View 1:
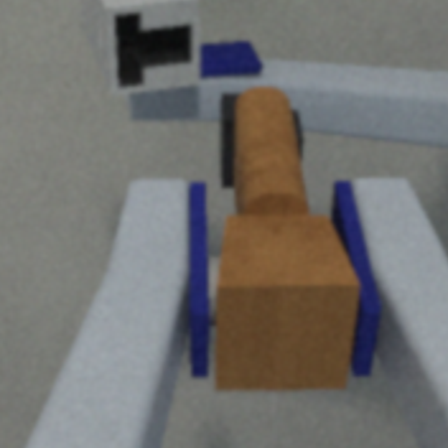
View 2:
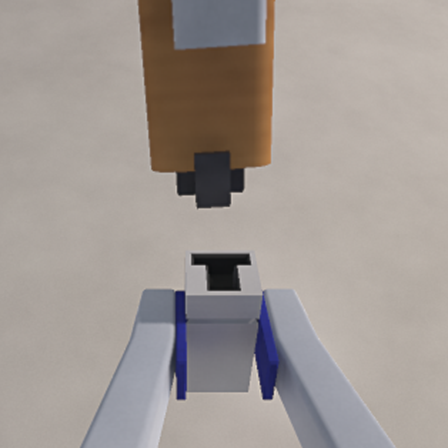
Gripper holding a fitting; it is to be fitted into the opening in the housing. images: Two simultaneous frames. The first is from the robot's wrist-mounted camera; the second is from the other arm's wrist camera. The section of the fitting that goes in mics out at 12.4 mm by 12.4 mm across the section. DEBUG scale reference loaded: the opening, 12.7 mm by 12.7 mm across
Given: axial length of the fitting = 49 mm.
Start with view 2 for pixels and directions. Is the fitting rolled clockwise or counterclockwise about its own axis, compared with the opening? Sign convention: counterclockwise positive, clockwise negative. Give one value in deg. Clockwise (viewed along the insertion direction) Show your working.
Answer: Across its tip, its midline runs from (178, 200) to (244, 196)
Matched to the opening, that would run from (178, 200) to (244, 196)
So it's rolled about 0°
Answer: 0
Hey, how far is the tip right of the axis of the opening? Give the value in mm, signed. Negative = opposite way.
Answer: -3.1
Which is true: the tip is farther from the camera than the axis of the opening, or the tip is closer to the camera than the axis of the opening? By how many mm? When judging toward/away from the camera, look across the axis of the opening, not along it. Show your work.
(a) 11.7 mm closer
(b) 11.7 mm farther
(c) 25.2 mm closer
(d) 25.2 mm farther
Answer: View 2: tip at (211, 198), opening at (222, 271)
View 1: tip at (258, 125), opening at (154, 47)
Let g be the gap along the axis, d the offset away from view 2's camera, and s the offset to the right in view 2
s ≈ -3.1 mm
In view 2 it looks 13.0 mm out along the axis: 0.79 g + 0.61 d + 0.01 s = 13.0
In view 1 it looks 8.3 mm across the axis (right is positive): -0.85 d + 0.53 s = 8.3
Solving: g = 25.5 mm, d = -11.7 mm
Answer: a
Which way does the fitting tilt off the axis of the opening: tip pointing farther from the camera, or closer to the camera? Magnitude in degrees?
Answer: 14 deg closer
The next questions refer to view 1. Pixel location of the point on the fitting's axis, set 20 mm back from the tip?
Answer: (267, 197)
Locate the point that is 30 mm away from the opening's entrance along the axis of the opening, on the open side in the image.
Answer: (198, 123)
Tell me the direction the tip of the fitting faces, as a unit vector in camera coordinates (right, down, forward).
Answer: [0.00, -0.60, 0.80]
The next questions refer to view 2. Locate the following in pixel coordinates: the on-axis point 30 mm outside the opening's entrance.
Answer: (231, 146)
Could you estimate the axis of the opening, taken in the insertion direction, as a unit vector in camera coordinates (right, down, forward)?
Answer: [0.00, 0.74, 0.68]
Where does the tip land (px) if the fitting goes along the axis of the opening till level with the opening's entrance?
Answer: (205, 304)
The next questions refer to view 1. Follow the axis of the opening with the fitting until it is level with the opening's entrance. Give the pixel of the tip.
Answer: (215, 62)
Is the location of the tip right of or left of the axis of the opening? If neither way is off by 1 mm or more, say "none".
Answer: Right
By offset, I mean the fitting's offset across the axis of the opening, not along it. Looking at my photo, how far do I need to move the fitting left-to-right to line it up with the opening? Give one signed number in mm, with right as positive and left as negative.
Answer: -11.3 mm
